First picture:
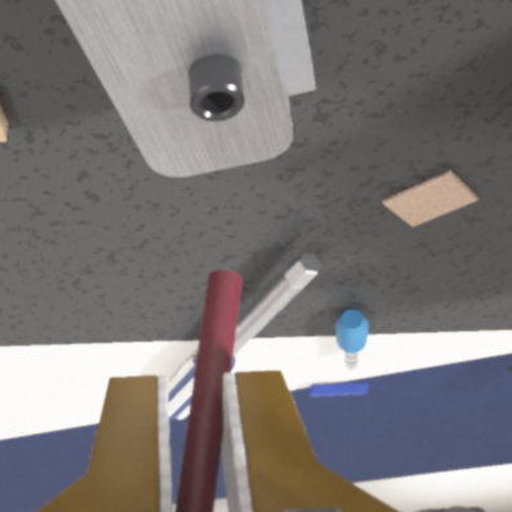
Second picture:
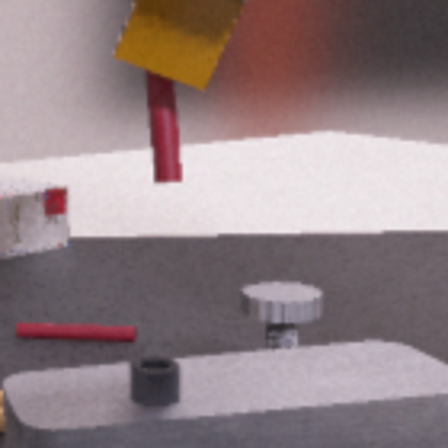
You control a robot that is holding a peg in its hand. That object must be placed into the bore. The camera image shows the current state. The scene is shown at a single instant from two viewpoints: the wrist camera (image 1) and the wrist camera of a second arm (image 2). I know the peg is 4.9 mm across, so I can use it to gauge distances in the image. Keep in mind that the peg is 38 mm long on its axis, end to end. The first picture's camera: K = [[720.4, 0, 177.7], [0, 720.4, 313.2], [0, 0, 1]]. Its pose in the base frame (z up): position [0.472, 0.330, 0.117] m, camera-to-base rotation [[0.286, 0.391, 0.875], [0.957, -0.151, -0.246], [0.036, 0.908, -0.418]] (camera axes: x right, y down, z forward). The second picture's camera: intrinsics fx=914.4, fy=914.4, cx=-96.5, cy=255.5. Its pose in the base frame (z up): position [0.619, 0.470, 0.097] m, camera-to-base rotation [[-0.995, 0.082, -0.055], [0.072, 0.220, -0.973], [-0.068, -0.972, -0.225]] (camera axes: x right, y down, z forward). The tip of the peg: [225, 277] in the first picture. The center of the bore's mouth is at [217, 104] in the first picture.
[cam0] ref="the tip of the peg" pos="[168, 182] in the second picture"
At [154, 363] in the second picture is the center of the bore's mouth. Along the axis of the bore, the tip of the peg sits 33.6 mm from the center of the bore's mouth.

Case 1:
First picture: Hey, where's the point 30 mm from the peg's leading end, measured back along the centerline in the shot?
[197, 489]
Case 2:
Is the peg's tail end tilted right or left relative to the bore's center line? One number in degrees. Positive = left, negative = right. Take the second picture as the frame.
5
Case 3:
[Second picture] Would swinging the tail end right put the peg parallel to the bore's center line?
yes
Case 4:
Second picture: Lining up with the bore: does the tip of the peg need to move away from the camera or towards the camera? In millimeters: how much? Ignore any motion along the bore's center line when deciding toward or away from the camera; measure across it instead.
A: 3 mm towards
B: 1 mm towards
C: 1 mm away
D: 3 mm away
B
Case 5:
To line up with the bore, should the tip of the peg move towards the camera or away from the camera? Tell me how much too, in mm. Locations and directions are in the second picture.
towards, 1 mm
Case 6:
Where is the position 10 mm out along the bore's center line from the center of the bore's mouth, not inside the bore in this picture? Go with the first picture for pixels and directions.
[221, 154]
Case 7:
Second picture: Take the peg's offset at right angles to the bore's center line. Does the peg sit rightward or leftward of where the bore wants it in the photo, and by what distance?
Rightward, 3 mm
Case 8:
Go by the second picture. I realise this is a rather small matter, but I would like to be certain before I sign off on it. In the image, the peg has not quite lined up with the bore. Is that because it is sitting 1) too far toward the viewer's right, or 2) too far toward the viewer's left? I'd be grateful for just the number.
1
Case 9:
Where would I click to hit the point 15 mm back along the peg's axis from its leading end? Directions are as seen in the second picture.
[161, 98]
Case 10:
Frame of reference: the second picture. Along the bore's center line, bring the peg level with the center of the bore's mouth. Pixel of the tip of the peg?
[169, 362]
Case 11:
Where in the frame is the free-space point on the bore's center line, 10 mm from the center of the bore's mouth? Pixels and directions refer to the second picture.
[154, 311]
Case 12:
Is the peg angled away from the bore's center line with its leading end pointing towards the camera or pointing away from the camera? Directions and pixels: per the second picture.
towards
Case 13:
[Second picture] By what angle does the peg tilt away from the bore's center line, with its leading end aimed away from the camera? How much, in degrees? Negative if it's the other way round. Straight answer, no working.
-10
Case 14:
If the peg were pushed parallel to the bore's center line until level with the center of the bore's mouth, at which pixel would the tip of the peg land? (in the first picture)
[212, 94]
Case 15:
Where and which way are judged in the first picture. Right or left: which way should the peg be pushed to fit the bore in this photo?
It should be pushed to the right.
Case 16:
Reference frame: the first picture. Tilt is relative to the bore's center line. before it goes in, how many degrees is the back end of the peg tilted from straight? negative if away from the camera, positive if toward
-3°
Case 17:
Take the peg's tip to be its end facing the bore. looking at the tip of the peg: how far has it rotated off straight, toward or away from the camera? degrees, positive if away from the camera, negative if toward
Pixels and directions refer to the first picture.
-3°
